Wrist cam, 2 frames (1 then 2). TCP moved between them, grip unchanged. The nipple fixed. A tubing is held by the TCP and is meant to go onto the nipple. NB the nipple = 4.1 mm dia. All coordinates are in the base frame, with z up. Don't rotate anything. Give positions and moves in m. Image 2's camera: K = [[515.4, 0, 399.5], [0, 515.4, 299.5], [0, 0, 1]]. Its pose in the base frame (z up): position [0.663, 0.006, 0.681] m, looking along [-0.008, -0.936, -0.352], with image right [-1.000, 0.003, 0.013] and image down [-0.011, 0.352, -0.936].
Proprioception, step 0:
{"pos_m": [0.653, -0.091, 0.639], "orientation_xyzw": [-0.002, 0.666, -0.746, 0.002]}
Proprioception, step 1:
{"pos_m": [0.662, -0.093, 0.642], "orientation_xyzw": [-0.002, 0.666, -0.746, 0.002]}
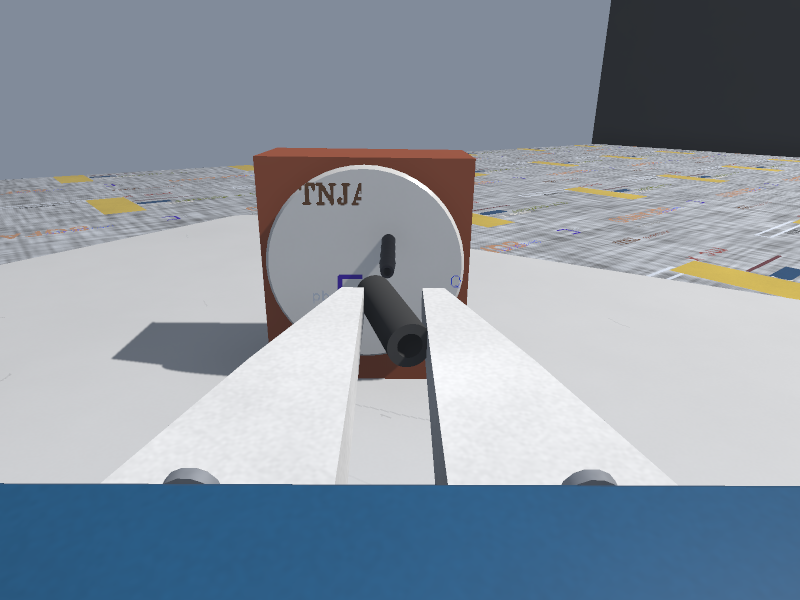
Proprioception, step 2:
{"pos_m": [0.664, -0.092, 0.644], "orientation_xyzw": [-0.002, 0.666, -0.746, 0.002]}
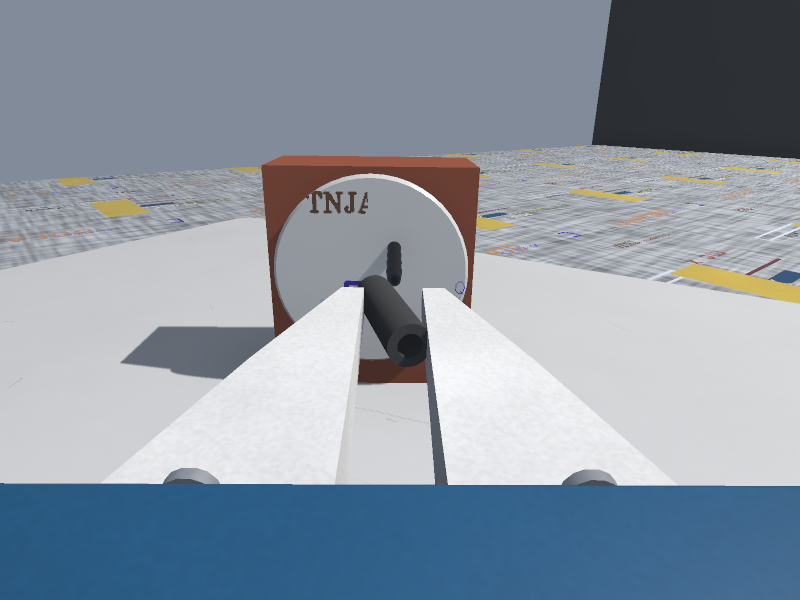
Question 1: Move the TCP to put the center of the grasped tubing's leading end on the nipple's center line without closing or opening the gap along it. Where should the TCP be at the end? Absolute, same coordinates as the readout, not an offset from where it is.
[0.660, -0.092, 0.643]
